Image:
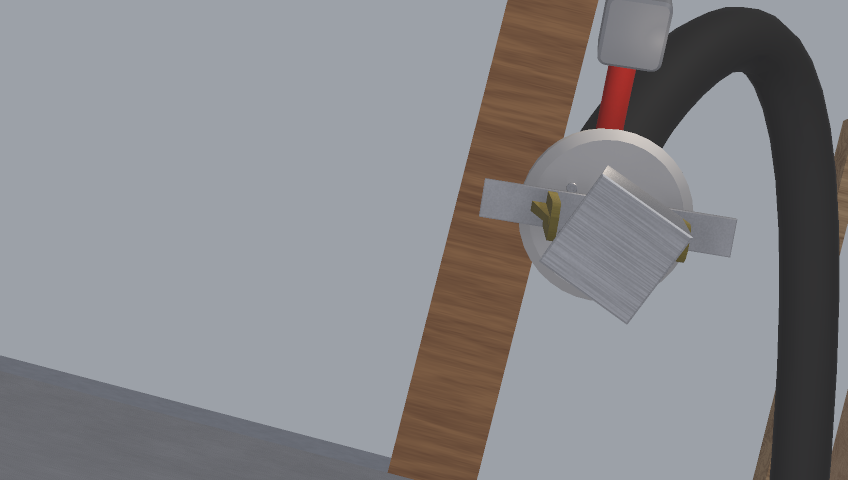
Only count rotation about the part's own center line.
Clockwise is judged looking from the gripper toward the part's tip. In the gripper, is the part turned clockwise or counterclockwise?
counterclockwise
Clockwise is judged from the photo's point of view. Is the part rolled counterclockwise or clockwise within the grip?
clockwise
